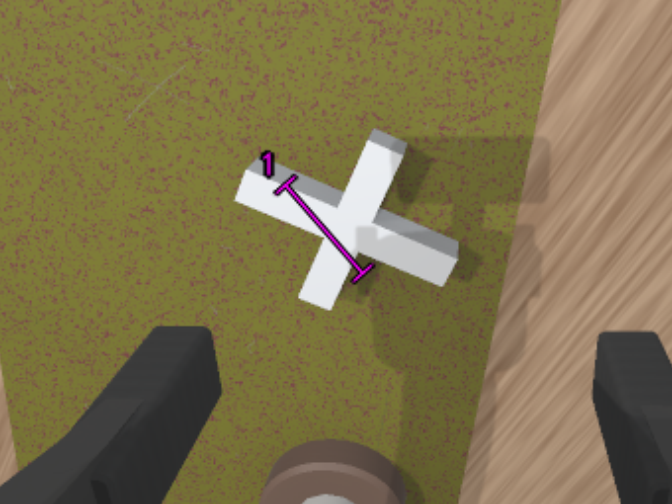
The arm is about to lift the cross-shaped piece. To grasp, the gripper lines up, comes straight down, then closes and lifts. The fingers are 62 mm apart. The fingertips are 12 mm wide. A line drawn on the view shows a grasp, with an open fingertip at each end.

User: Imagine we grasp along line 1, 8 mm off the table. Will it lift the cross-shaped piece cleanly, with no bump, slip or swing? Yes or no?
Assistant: No
